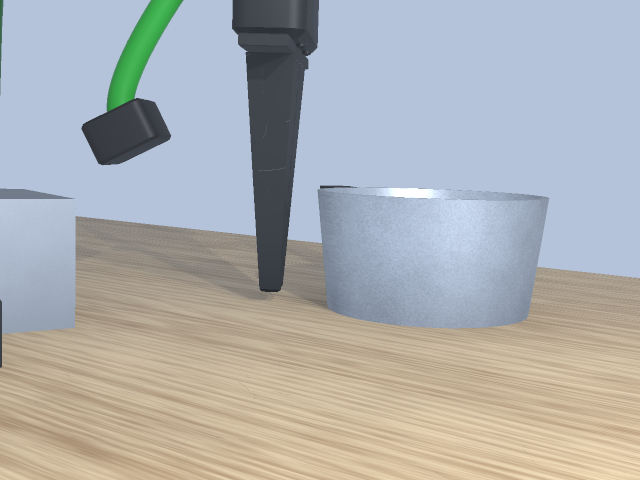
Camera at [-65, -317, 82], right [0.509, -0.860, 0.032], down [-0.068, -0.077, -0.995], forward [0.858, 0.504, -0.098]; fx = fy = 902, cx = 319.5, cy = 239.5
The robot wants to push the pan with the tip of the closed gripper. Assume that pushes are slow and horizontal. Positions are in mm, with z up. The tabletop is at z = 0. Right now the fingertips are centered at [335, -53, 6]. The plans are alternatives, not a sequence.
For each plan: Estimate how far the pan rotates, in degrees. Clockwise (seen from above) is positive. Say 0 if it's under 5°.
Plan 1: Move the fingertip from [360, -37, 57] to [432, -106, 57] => 28
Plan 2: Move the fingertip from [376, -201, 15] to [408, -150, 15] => -33
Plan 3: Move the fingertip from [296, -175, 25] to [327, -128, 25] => 17
